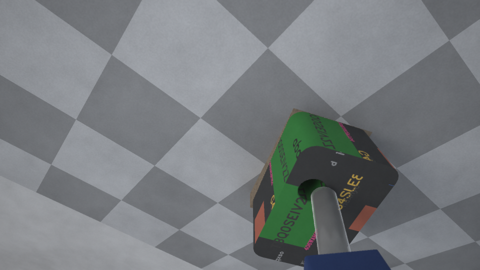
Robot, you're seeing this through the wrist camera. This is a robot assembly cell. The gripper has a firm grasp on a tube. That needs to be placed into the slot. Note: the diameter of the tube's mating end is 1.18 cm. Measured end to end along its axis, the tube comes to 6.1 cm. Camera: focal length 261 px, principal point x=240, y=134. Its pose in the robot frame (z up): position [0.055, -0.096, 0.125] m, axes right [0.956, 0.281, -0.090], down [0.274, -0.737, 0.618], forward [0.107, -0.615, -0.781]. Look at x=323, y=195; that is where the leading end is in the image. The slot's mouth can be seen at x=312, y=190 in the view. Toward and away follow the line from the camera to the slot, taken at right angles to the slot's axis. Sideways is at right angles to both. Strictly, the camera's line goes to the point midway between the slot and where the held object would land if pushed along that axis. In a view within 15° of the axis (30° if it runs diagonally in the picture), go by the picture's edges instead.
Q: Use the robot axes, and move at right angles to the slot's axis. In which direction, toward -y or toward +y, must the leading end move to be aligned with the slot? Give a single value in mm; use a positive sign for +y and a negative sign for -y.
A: 0.4
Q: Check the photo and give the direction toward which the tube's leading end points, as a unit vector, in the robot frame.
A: [0.08, -0.12, -0.99]
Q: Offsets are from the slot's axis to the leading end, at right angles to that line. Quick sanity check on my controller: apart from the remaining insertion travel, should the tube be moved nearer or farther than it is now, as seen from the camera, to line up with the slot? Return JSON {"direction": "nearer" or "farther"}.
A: {"direction": "nearer"}
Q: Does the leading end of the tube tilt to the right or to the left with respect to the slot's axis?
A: Right
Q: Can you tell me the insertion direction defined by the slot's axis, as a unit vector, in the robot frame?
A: [0.00, -0.18, -0.98]
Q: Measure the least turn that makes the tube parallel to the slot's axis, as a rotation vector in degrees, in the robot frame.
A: [-4, 5, -1]
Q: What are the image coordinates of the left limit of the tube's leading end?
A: x=312, y=197
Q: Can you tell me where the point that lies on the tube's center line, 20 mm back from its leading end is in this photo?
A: x=329, y=229
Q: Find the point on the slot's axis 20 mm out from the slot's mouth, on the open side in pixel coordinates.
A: x=322, y=223
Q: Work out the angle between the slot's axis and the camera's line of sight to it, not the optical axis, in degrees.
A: 42
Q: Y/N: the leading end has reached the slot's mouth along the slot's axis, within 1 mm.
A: Yes
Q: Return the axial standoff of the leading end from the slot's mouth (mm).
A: 0.7
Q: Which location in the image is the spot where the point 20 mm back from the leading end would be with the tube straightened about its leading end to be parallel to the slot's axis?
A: x=335, y=228
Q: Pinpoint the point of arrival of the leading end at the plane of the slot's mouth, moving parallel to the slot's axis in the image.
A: x=322, y=194
